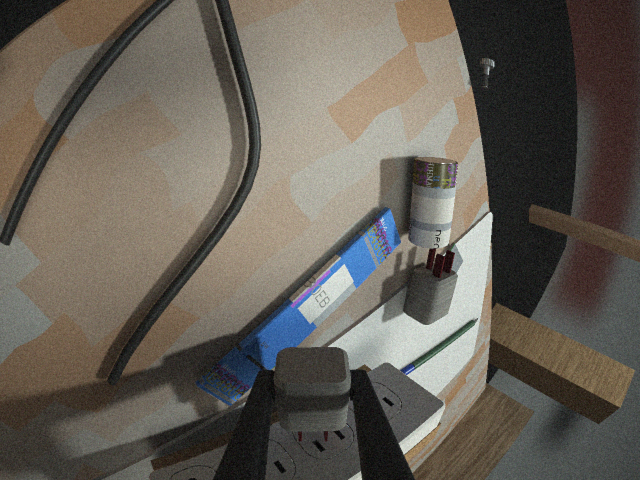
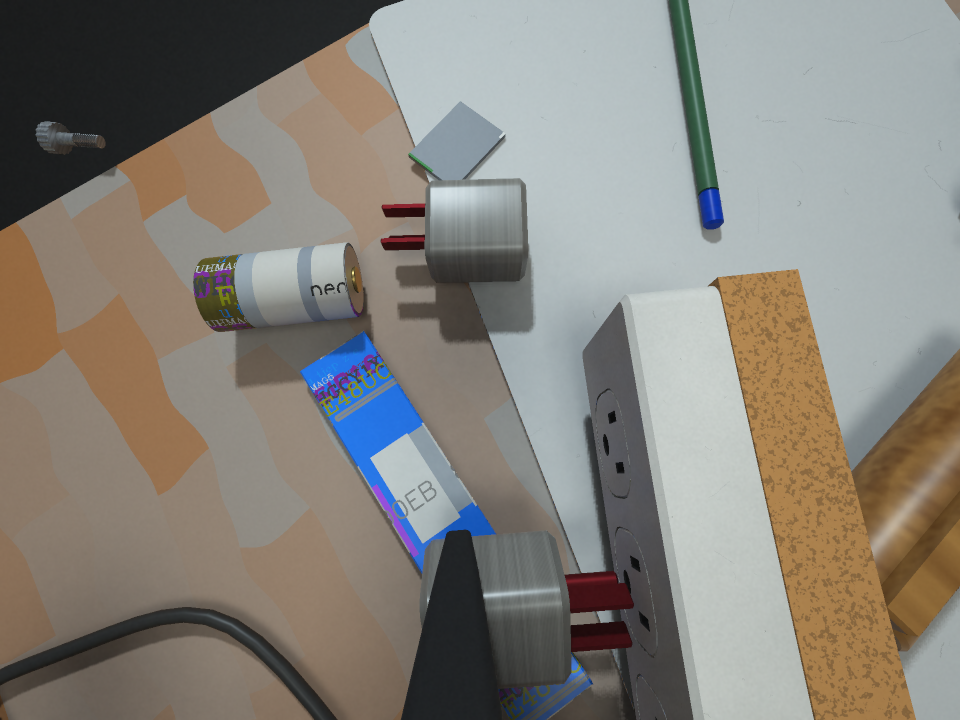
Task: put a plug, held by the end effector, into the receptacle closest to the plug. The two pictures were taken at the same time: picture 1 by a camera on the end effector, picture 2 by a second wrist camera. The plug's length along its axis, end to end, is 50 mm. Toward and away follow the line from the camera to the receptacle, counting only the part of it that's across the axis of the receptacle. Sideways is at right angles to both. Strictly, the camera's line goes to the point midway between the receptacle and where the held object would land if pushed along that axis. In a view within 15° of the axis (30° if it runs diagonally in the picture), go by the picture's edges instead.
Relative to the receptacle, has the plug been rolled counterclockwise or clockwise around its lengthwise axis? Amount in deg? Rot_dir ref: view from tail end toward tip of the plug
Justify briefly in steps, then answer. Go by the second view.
Across its tip, its midline runs from (614, 573) to (633, 625)
Matched to the receptacle, that would run from (615, 590) to (632, 606)
So it's rolled about 34° clockwise
Answer: 34 deg clockwise
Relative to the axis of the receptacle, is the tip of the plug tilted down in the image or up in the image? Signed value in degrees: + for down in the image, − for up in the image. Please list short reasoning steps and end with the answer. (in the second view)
Tip at (623, 598)
30 mm back along its center line: (505, 607)
If it were straight, that would be at (506, 609)
The difference has a component of 1.7 px up in the image
At about 4.38 px/mm, that's 1.7 / 4.38 = 0.4 mm
Its tail end leans asin(0.4 / 30) = 1° that way, so its tip points down in the image
Answer: 1
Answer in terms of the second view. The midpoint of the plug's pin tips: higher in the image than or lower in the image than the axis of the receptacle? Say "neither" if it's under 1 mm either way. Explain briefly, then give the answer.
Tip at (623, 598), receptacle at (633, 587)
Gap along the axis ≈ 1.9 mm
Pushed straight in, it lands at (630, 597)
Its miss has a component of 9.9 px down in the image
Scale that way ≈ 4.47 px/mm
Offset = 9.9 / 4.47 = 2.2 mm
Answer: Lower
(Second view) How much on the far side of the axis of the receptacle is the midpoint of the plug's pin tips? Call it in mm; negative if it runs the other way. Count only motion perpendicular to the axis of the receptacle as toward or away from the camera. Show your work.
The second view: tip at (623, 598), receptacle at (633, 587)
The first view: tip at (312, 429), receptacle at (323, 433)
Let g be the gap along the axis, d the offset away from the second view's camera, and s the offset downward in the second view
s ≈ 2.2 mm
In the second view it looks 3.0 mm out along the axis: 0.97 g + 0.23 d = 3.0
In the first view it looks -5.2 mm across the axis (right is positive): -0.76 d - 0.65 s = -5.2
Solving: g = 1.9 mm, d = 5.0 mm
Answer: 5.0
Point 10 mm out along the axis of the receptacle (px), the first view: (323, 423)
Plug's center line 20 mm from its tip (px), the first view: (312, 406)
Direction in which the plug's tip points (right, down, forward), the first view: [0.00, 0.93, 0.36]
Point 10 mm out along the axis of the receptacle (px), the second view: (593, 591)
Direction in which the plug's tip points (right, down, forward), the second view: [1.00, -0.09, -0.01]
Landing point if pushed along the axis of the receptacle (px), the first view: (313, 430)
